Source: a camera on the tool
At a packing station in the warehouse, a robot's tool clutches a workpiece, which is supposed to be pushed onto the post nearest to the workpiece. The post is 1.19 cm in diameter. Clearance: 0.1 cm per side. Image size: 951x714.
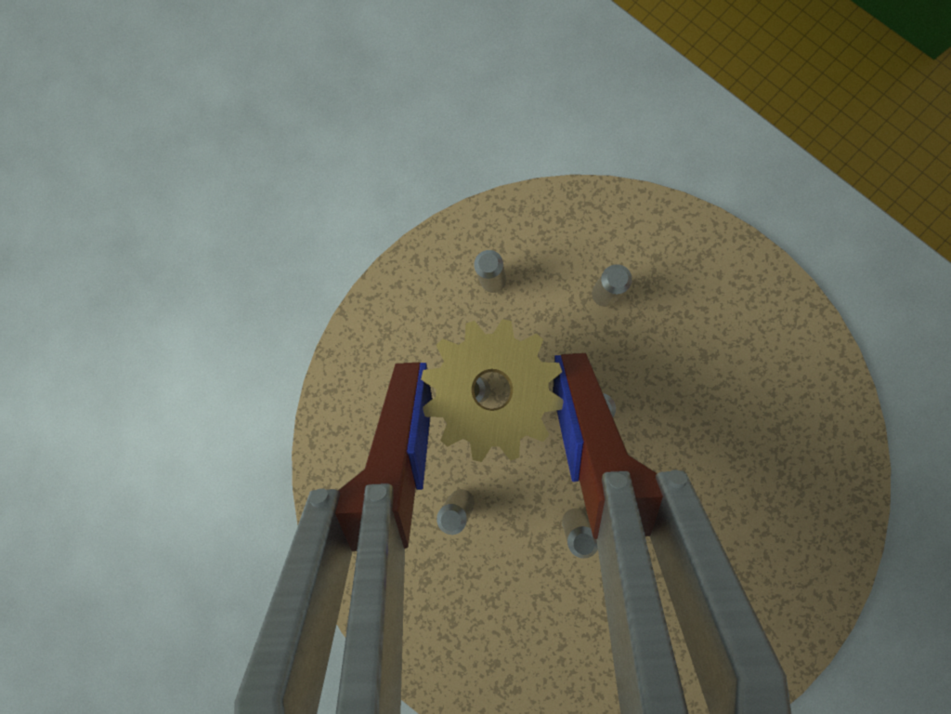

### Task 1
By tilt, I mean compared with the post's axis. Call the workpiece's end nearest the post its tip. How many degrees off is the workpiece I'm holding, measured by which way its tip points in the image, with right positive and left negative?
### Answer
-4°
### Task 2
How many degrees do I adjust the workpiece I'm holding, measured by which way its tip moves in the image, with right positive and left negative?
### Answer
4°
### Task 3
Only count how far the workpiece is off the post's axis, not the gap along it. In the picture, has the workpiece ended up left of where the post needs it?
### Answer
No
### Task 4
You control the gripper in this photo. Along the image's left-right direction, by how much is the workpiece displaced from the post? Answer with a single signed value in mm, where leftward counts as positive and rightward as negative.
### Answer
-9 mm
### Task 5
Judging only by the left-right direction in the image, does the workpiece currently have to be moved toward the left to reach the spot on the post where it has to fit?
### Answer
Yes
